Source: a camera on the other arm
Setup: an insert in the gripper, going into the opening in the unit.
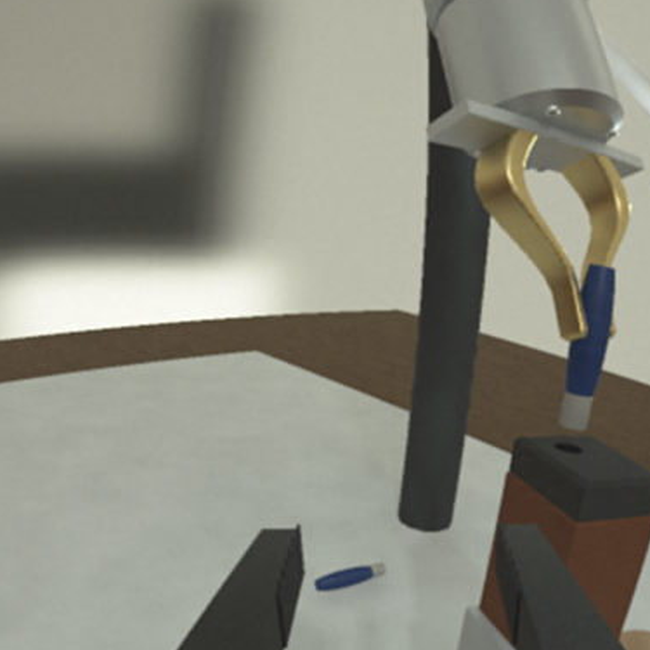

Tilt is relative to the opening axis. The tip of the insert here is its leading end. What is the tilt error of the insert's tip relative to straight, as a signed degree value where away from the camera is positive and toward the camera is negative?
-3°
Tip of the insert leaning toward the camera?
Yes
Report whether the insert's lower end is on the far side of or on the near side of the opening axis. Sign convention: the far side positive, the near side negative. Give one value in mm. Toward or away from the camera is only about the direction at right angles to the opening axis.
-0.1
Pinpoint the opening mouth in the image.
(568, 447)
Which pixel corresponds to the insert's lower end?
(572, 426)
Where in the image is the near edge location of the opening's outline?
(567, 452)
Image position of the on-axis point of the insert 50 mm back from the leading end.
(598, 288)
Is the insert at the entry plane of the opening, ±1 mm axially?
No
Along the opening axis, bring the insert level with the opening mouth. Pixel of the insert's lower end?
(567, 447)
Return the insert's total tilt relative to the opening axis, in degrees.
3°
